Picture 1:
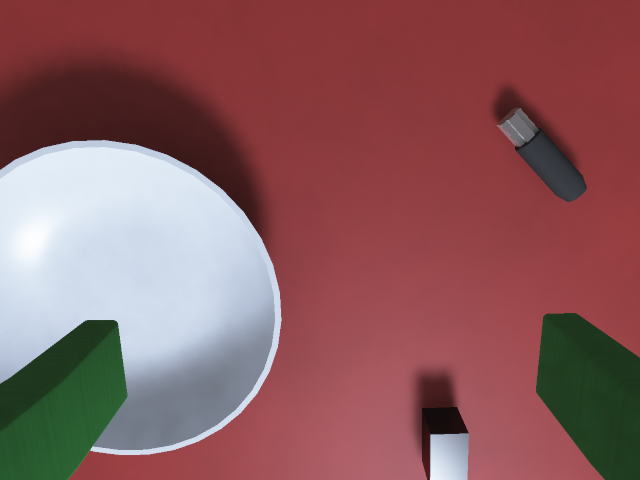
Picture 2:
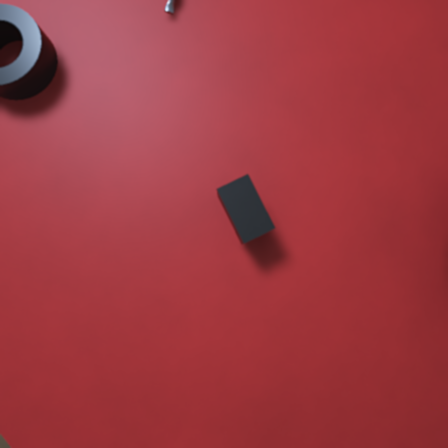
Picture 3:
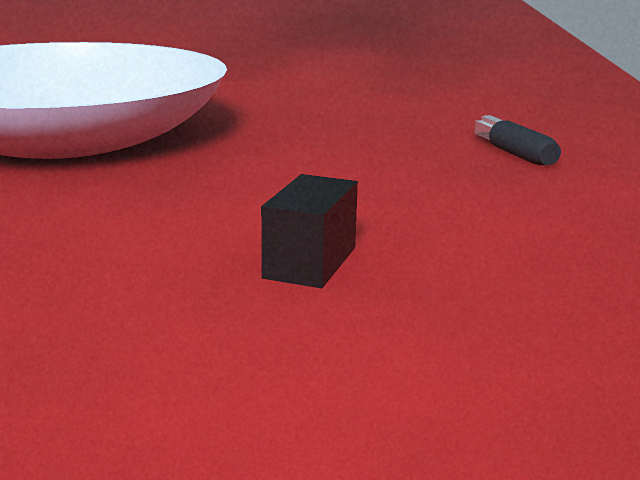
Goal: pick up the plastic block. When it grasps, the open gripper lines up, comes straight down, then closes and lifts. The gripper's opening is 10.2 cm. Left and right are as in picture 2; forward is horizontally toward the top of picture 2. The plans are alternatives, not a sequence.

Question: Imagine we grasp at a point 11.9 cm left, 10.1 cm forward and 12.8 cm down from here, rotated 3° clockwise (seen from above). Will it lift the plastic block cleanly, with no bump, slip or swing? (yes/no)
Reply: yes

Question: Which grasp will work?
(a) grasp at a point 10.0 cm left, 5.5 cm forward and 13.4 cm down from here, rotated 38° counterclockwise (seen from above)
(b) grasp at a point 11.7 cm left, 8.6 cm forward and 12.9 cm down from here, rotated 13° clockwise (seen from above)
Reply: (b)

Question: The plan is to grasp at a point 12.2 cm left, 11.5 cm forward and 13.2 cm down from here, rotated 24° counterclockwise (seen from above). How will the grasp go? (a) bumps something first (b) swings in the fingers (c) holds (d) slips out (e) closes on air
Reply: d

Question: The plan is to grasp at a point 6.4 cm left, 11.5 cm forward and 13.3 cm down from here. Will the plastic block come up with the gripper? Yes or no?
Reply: No

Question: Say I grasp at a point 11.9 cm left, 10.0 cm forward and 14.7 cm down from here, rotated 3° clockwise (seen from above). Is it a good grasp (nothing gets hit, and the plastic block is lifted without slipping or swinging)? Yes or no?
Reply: No

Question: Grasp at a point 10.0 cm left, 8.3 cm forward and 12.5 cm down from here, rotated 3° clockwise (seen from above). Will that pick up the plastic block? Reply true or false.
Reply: true

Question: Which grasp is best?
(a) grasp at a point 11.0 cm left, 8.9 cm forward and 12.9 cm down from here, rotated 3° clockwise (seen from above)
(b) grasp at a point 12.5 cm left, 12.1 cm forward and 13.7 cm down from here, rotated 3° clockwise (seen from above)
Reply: (a)
